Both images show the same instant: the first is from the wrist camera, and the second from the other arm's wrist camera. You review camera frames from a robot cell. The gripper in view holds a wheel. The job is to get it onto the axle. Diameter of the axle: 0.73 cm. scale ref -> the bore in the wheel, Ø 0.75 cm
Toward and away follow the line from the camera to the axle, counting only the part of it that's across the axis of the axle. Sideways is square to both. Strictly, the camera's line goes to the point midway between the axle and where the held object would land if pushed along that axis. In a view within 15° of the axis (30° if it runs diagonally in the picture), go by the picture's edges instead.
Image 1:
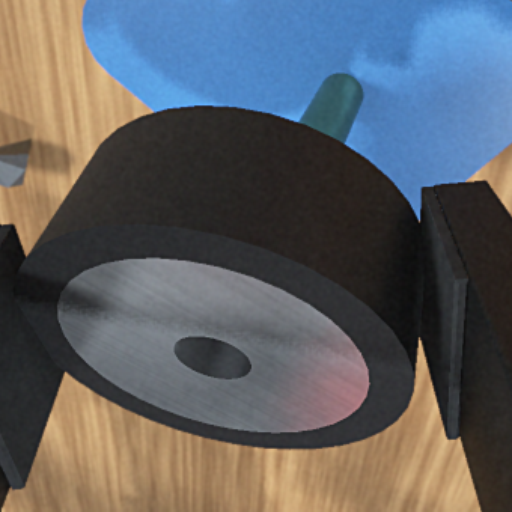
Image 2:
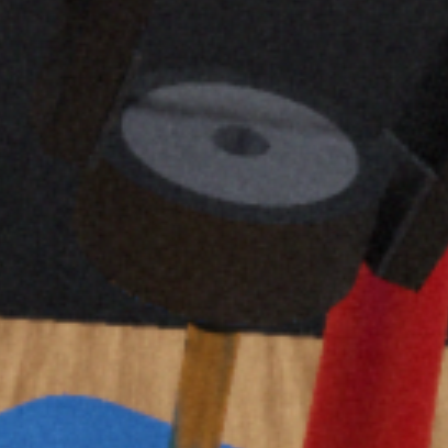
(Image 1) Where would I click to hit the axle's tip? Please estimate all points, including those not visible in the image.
(299, 175)

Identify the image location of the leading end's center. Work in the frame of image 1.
(255, 235)

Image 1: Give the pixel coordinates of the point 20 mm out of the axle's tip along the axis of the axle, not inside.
(251, 269)

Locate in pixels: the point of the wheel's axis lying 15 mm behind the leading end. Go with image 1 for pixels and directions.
(213, 357)

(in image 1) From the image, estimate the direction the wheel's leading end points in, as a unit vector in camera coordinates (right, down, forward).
[0.17, -0.67, 0.72]

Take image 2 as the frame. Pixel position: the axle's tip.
(214, 325)

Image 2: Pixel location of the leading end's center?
(214, 244)

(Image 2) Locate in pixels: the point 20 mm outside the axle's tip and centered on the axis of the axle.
(240, 179)

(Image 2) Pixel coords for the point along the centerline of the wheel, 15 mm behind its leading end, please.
(239, 142)

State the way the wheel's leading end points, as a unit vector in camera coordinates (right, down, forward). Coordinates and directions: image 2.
[-0.11, 0.72, 0.68]

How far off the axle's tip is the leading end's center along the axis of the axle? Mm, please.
11.6 mm

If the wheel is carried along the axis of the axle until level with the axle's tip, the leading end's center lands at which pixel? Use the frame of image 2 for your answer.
(200, 328)

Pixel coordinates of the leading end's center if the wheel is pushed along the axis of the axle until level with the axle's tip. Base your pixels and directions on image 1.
(282, 185)

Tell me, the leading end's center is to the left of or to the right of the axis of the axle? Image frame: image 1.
Left

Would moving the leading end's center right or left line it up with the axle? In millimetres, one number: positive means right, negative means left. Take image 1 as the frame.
1.3

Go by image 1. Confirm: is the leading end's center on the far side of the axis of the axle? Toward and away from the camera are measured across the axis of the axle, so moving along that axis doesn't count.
Yes

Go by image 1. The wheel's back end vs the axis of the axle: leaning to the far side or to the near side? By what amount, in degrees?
Far side, 15.3°

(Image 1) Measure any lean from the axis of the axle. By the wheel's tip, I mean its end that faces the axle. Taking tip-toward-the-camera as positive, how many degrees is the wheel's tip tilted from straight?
15.3 degrees

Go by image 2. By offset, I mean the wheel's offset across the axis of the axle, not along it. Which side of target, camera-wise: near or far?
Near.

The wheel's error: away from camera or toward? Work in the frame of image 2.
Toward the camera.

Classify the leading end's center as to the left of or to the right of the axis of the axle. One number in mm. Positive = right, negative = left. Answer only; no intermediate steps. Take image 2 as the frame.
-1.9

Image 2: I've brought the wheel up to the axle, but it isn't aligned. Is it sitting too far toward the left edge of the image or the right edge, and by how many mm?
The left edge, 1.9 mm
